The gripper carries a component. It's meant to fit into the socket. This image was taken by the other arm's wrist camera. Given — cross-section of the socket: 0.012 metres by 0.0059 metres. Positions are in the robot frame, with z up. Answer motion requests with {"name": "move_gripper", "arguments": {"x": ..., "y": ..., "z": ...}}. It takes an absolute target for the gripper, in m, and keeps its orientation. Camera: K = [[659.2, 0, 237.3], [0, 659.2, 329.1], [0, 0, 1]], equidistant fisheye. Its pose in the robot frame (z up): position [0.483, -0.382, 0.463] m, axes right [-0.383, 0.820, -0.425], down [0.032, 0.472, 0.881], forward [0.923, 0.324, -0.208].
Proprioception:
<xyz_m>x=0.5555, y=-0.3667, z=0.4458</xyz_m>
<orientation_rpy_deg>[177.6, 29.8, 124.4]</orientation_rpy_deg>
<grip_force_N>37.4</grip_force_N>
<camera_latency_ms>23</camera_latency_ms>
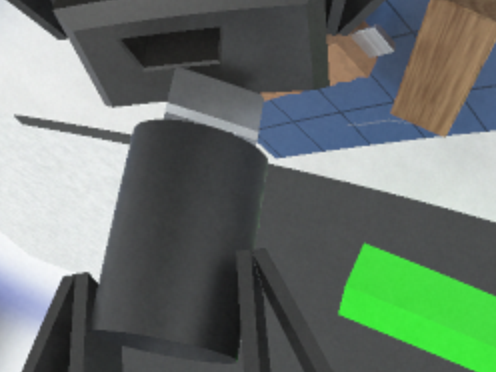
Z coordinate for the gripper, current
0.4458 m

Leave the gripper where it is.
{"name": "move_gripper", "arguments": {"x": 0.5555, "y": -0.3667, "z": 0.4458}}

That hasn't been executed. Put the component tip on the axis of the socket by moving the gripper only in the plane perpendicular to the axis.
{"name": "move_gripper", "arguments": {"x": 0.5514, "y": -0.3732, "z": 0.4472}}
